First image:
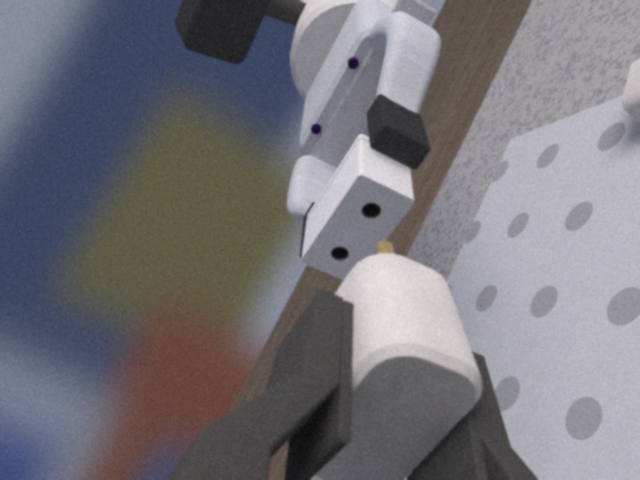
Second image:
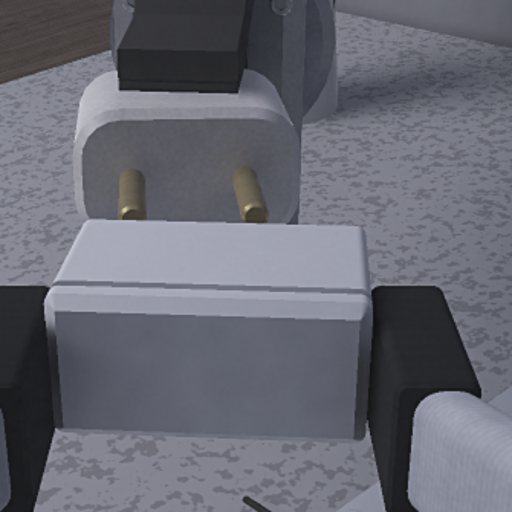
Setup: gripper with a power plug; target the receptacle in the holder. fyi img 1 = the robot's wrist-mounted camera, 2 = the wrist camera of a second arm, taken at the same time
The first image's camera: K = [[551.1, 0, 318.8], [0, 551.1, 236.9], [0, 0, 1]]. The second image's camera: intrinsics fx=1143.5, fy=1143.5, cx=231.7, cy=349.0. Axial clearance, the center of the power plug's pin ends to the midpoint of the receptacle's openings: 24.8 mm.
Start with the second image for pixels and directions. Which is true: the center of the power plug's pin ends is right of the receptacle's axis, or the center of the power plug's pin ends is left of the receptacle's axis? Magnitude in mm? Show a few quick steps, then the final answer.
Tip at (194, 218), receptacle at (223, 287)
Gap along the axis ≈ 24.8 mm
Pushed straight in, it lands at (176, 283)
Its miss has a component of 46.9 px left
Scale that way ≈ 7.4 px/mm
Offset = 46.9 / 7.4 = 6.3 mm
=> 6.3 mm left
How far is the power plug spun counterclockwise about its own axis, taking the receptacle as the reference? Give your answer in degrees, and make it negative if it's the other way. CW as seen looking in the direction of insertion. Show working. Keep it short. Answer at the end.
Across its tip, its midline runs from (119, 219) to (268, 216)
Matched to the receptacle, that would run from (119, 220) to (268, 216)
So it's rolled about 0°
=> 0
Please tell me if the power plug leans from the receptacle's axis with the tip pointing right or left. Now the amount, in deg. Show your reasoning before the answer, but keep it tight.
Tip at (194, 218)
30 mm back along its center line: (185, 159)
If it were straight, that would be at (211, 158)
The difference has a component of 24.9 px left
At about 5.63 px/mm, that's 24.9 / 5.63 = 4.4 mm
Its tail end leans asin(4.4 / 30) = 8° that way, so its tip points right
=> 8° right
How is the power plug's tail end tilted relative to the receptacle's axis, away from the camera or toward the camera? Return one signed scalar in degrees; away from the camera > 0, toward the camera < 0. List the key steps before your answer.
Tip at (194, 218)
30 mm back along its center line: (185, 159)
If it were straight, that would be at (211, 158)
The difference has a component of 6.3 px away from the camera
At about 5.39 px/mm, that's 6.3 / 5.39 = 1.2 mm
Its tail end leans asin(1.2 / 30) = 2° that way, so its tip points toward the camera
=> 2
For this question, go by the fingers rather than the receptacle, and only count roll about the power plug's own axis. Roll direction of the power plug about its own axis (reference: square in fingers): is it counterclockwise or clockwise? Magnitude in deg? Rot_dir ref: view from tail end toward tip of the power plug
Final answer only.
0°
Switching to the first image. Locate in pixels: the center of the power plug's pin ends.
(364, 274)
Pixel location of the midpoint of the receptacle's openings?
(355, 232)
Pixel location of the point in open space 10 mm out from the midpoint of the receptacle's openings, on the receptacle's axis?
(354, 254)
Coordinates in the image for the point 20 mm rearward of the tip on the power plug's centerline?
(372, 325)
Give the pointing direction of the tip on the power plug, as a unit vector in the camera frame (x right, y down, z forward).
[-0.01, -0.52, 0.86]
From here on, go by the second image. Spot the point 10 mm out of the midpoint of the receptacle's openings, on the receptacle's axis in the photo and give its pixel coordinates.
(228, 258)
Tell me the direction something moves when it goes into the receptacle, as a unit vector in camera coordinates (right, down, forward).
[-0.07, 0.46, -0.89]
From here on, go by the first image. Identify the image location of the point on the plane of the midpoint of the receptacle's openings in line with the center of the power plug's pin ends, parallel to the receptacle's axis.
(364, 217)
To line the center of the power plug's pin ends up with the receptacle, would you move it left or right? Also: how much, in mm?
2.8 mm left
